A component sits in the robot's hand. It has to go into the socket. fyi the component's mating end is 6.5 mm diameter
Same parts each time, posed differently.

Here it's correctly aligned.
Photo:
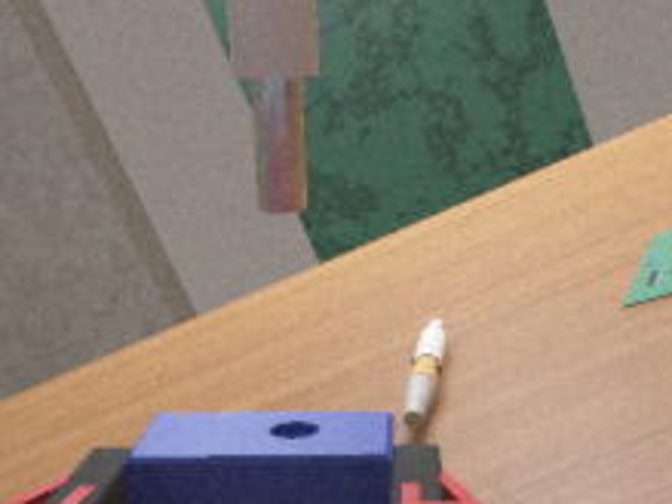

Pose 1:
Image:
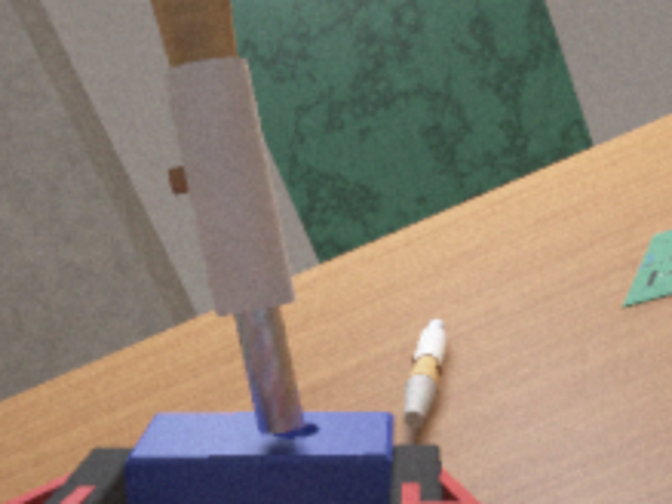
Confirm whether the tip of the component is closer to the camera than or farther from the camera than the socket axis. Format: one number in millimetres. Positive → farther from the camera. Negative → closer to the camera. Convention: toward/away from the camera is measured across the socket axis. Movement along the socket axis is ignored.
-5

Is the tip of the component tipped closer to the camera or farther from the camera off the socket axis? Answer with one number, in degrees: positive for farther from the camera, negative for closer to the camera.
-13

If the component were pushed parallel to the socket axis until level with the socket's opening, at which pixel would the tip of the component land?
(283, 442)

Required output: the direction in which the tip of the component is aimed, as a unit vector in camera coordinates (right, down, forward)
[0.18, 0.97, 0.18]

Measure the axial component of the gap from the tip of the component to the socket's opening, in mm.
2

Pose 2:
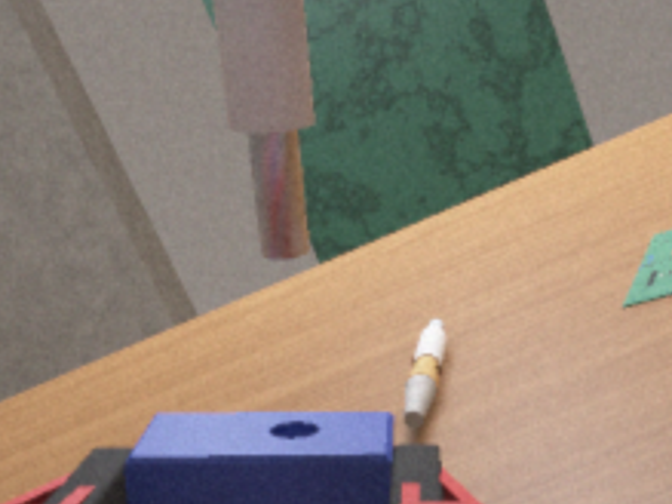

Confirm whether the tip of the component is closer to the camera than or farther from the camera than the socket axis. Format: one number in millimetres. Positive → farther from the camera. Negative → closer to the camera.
0

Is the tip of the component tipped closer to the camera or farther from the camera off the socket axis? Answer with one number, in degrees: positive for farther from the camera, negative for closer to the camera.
4

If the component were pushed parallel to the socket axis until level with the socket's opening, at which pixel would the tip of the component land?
(295, 430)

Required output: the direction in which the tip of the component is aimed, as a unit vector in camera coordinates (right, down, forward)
[0.05, 0.89, 0.45]

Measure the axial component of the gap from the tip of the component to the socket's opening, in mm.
25

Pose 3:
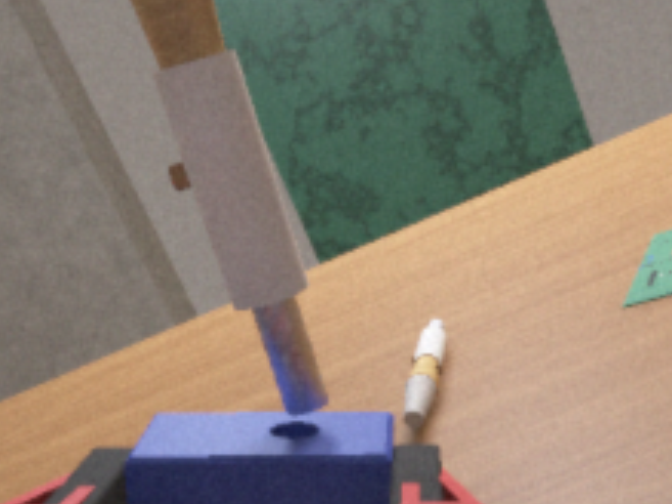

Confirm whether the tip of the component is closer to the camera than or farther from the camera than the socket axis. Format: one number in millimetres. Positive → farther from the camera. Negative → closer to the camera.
2

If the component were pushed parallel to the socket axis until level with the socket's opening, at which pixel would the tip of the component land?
(308, 424)

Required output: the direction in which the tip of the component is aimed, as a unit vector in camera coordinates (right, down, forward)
[0.26, 0.89, 0.37]

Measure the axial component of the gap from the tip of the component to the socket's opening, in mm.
3

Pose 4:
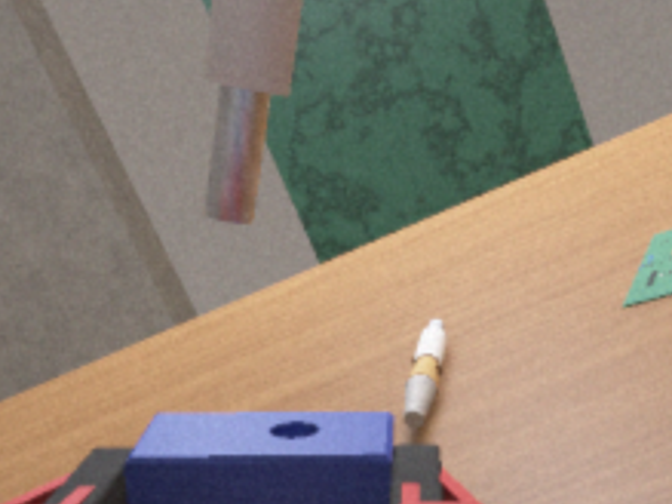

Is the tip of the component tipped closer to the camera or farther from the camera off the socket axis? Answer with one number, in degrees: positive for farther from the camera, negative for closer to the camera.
-2

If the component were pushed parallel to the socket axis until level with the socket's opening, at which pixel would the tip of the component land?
(243, 432)

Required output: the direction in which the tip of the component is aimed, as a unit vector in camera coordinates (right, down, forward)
[-0.19, 0.93, 0.31]

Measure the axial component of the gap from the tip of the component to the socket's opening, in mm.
30

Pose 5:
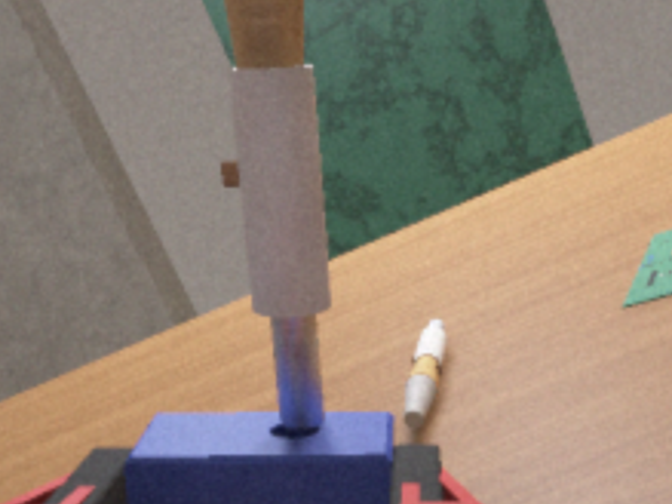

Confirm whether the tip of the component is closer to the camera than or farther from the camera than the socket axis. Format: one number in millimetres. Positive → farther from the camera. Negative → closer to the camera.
2

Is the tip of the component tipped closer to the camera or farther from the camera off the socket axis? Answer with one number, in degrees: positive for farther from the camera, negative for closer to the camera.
-1

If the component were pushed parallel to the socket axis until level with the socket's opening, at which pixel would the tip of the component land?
(302, 424)

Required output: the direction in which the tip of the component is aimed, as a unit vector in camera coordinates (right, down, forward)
[0.04, 0.93, 0.37]

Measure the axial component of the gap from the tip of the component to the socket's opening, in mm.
0

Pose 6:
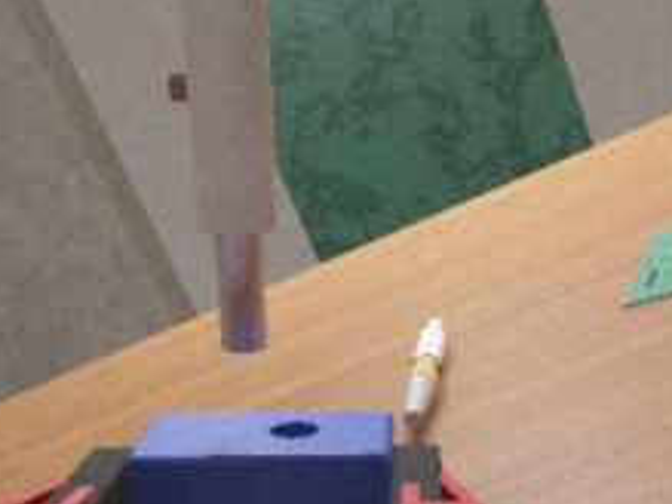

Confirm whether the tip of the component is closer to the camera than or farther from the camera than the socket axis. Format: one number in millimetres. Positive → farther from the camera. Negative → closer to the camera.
5

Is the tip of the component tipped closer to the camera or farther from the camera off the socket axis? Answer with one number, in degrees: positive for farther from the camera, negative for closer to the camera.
-2

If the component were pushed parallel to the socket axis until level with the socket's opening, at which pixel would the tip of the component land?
(249, 420)

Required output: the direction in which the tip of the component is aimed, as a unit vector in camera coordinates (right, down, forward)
[0.00, 0.94, 0.34]

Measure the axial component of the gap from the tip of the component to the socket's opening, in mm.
11

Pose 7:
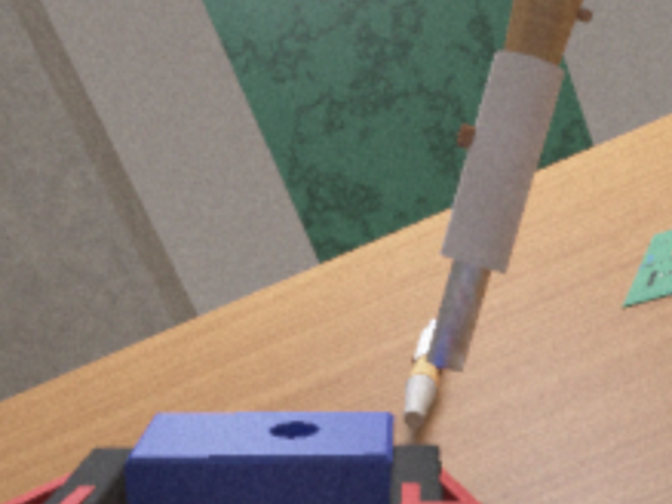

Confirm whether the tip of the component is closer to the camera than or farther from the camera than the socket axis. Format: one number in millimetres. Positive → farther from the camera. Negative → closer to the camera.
23

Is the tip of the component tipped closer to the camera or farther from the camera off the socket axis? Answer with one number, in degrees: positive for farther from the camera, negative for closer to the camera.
-10

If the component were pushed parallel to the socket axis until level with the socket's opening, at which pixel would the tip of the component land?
(443, 379)

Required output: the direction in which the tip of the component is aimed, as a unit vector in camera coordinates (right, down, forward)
[-0.27, 0.94, 0.18]

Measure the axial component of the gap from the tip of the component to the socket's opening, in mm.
2
